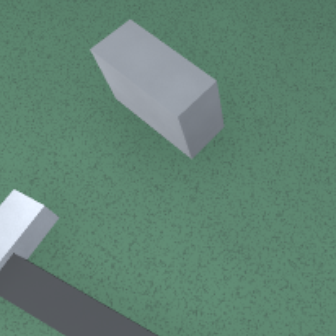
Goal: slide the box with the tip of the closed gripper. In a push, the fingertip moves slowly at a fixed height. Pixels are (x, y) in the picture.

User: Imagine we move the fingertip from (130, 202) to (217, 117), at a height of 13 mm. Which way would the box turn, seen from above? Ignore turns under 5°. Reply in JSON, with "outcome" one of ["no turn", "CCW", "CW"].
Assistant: {"outcome": "CCW"}
